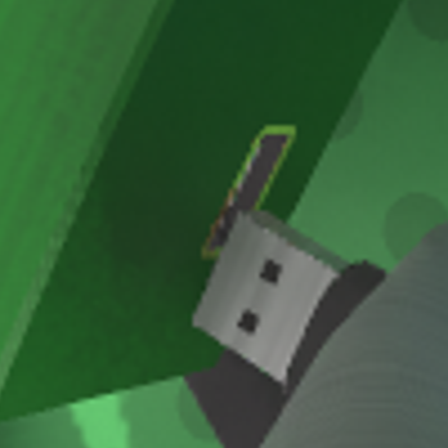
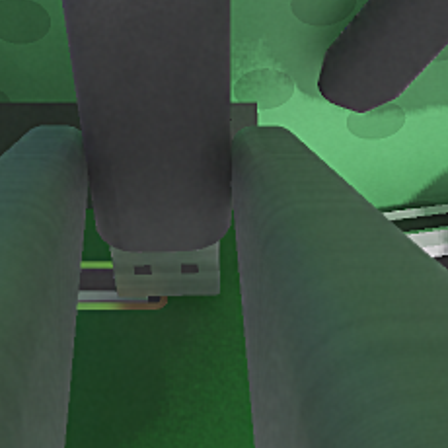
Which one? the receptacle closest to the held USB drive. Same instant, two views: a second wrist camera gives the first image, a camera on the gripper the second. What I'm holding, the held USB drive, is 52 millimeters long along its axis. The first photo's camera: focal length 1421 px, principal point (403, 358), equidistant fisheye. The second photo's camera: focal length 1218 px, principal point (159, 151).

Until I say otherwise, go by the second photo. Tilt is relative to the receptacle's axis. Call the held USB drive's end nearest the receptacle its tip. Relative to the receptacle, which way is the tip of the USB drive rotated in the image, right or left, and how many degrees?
Right, 3 degrees

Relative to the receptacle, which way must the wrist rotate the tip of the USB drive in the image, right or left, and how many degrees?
Left, 3 degrees

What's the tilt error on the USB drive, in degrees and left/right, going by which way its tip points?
3° right

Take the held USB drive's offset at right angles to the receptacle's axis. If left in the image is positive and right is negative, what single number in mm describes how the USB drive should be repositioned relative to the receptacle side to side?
+7.2 mm
